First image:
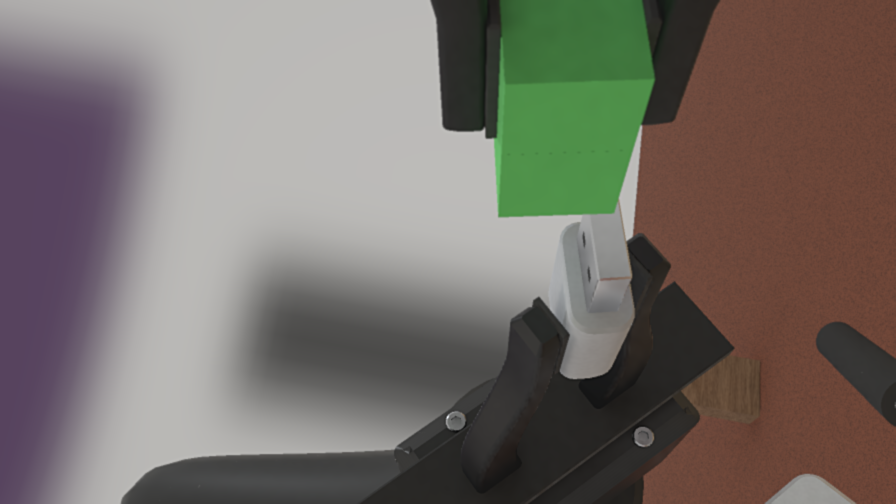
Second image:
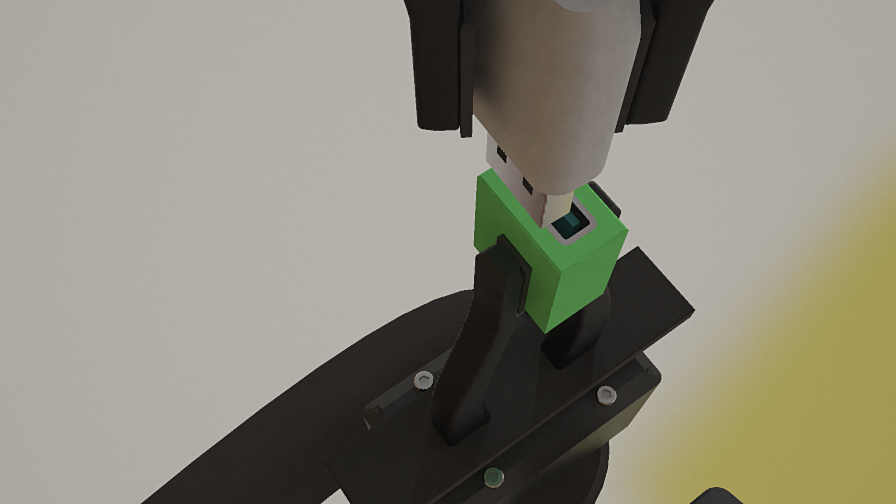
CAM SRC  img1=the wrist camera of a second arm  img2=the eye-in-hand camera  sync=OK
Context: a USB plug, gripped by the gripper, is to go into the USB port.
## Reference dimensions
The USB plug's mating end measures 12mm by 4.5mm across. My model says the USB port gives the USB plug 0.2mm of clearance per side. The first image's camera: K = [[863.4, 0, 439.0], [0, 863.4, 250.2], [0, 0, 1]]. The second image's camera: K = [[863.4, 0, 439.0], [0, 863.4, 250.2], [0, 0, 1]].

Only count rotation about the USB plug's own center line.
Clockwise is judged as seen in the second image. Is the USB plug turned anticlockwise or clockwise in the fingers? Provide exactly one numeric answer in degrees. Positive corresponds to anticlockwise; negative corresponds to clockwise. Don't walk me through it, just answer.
+31
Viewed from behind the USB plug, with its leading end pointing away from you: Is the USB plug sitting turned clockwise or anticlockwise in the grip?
Anticlockwise
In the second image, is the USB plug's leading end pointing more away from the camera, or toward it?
Away
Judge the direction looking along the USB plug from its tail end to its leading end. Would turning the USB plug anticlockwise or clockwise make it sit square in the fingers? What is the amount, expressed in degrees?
31° clockwise
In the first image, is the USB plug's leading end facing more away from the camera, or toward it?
Toward
